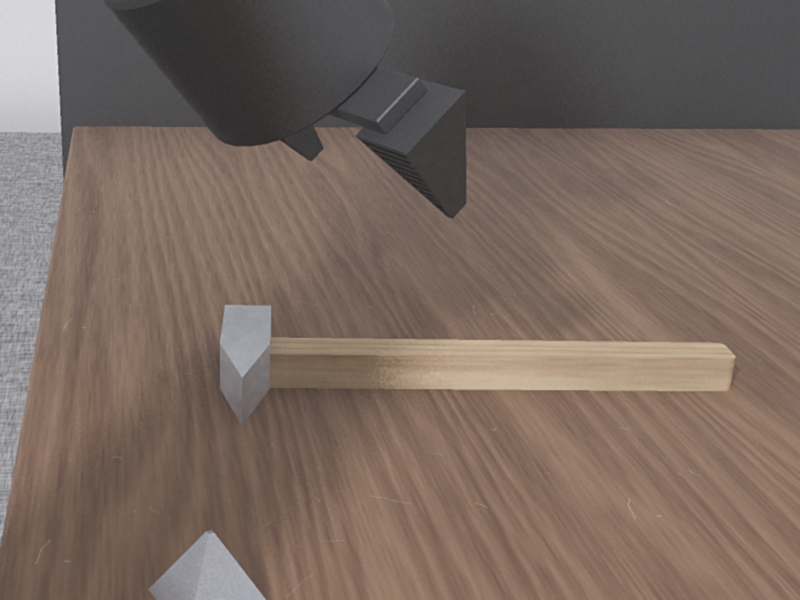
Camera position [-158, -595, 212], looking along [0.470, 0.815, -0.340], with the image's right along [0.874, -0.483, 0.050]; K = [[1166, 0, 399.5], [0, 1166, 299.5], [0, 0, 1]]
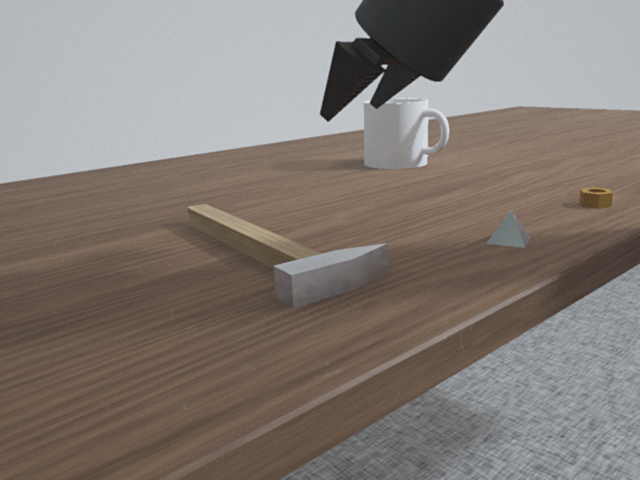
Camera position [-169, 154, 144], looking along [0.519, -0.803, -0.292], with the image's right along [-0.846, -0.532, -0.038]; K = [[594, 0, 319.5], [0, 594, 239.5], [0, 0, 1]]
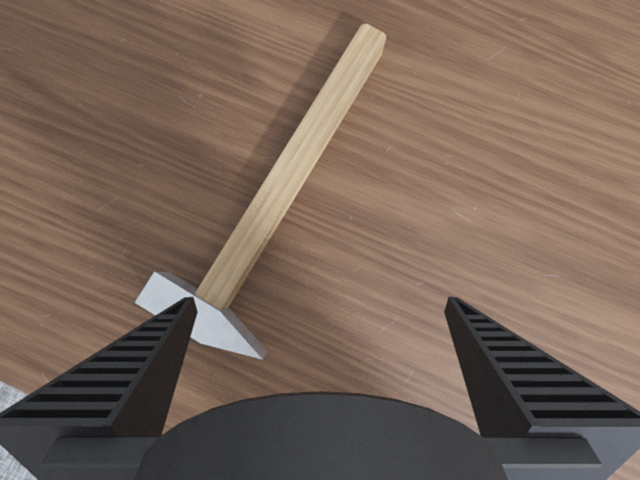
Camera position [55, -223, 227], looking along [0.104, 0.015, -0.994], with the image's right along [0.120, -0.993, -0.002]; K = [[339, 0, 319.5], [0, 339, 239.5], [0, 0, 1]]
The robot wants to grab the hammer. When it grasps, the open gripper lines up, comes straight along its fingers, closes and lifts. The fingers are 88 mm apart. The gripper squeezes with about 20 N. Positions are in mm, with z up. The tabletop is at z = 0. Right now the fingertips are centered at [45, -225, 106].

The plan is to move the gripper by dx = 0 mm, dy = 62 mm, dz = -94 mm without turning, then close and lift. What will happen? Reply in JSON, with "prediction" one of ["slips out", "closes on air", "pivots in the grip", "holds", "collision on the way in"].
{"prediction": "collision on the way in"}

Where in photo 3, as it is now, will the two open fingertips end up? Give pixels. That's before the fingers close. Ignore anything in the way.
[153, 280] and [293, 280]

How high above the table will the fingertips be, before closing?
12 mm

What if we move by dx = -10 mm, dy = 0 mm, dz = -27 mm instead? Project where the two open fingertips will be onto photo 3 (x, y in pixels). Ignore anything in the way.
[215, 321] and [421, 321]
